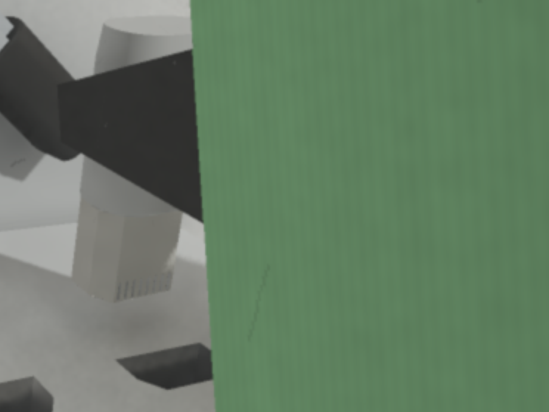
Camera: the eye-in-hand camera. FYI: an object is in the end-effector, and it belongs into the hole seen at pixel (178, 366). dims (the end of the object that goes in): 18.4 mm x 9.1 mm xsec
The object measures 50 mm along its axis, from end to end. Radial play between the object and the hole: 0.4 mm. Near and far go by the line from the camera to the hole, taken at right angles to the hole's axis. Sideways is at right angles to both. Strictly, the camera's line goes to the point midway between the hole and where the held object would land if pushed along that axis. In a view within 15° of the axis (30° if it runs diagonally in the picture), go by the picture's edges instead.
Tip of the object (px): (126, 284)
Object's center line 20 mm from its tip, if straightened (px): (140, 183)
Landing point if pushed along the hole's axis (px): (121, 321)
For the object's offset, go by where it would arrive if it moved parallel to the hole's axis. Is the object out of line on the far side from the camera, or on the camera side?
On the far side from the camera, 11 mm.
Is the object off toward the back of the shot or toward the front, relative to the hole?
Toward the back
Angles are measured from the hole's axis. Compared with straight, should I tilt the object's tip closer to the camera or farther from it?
Closer to the camera.
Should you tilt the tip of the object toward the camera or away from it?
toward
